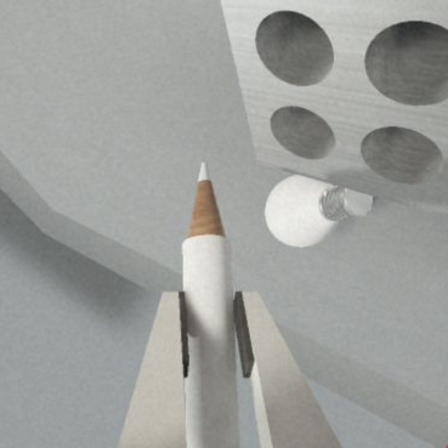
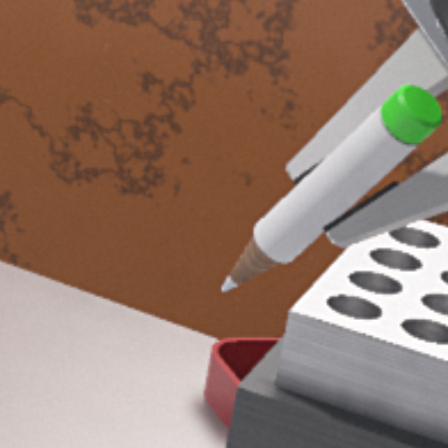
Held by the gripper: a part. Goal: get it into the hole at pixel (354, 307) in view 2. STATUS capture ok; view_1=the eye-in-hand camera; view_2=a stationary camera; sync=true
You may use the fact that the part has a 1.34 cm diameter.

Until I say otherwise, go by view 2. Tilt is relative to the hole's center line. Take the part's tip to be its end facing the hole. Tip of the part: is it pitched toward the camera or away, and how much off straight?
Away, 22°
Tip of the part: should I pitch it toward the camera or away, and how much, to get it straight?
Toward, 22°
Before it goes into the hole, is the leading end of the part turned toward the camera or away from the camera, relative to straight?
away
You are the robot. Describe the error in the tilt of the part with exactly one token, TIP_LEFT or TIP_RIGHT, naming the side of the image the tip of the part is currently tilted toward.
TIP_LEFT
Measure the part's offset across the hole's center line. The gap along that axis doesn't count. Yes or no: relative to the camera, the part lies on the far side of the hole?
No
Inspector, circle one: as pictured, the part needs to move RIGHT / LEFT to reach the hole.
Right
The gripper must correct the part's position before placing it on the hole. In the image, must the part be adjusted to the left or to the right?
To the right
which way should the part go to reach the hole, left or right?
right
